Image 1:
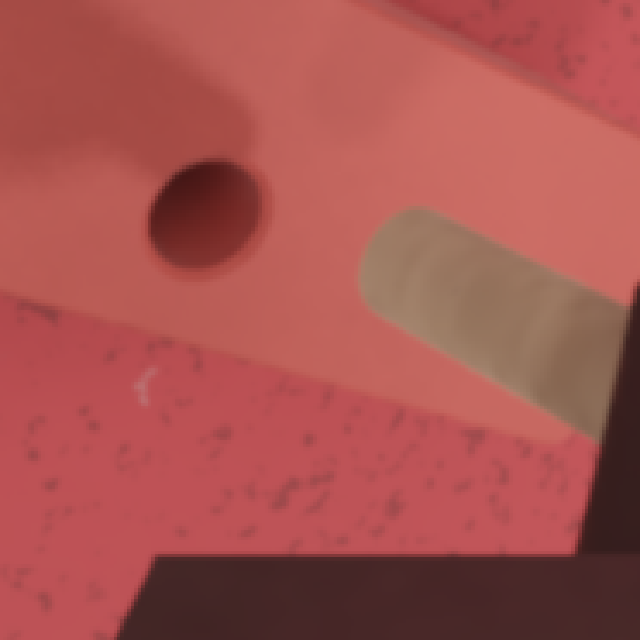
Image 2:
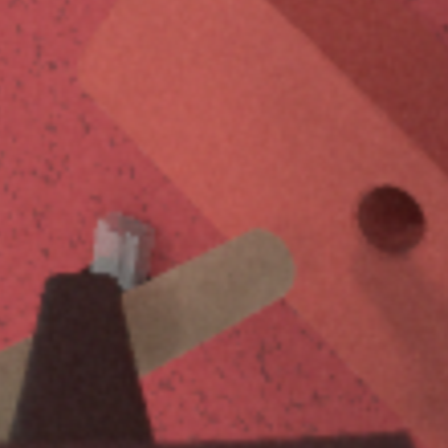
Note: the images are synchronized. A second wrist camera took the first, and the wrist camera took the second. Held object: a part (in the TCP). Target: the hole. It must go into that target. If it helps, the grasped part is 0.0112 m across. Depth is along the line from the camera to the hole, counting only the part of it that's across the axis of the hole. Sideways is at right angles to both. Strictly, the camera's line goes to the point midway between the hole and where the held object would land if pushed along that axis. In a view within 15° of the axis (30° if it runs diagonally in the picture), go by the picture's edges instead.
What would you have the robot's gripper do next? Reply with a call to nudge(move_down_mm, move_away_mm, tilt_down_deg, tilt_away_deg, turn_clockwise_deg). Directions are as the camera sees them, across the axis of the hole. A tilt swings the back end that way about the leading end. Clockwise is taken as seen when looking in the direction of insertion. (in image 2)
nudge(8.7, -7.1, 9, -6, 0)
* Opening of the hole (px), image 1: (209, 218)
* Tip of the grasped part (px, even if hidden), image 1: (399, 257)
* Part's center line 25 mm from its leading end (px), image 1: (575, 352)
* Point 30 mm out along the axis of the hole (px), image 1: (331, 339)
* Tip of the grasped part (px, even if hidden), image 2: (269, 261)
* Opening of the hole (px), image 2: (388, 222)
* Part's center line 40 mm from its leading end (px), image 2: (74, 364)
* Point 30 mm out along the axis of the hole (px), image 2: (311, 303)
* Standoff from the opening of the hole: 21.1 mm
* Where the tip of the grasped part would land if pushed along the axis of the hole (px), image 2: (326, 210)
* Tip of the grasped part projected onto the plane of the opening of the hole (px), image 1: (310, 183)
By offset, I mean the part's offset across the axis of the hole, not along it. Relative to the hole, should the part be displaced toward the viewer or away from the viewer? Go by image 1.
Toward the viewer
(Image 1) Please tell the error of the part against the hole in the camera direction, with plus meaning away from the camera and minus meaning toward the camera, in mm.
+6.1 mm
